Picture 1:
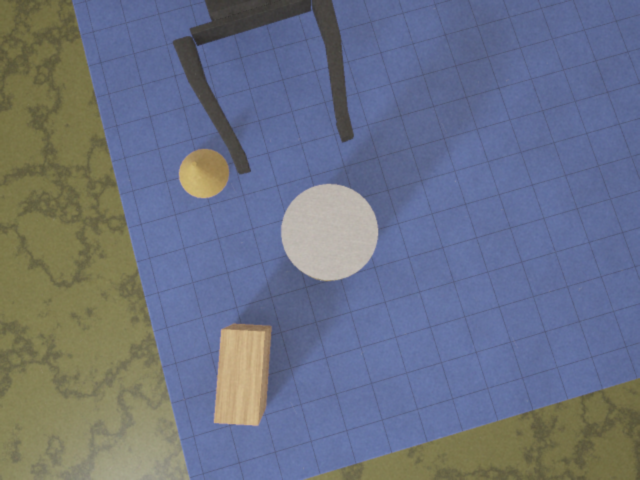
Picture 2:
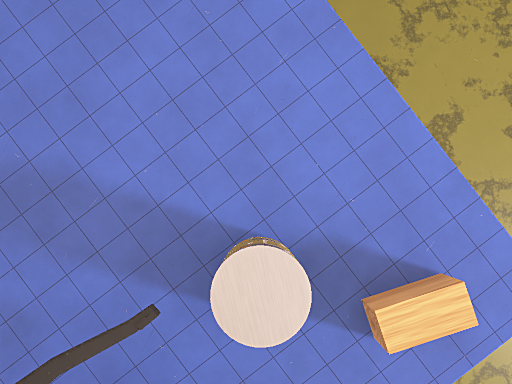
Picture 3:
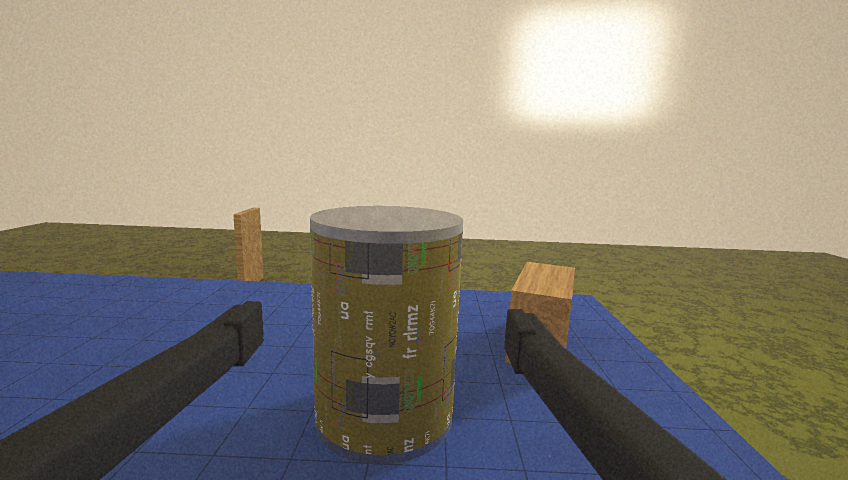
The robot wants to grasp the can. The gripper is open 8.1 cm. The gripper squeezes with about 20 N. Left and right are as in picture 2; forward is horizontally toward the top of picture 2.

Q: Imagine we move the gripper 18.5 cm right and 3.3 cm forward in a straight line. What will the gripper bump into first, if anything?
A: The can
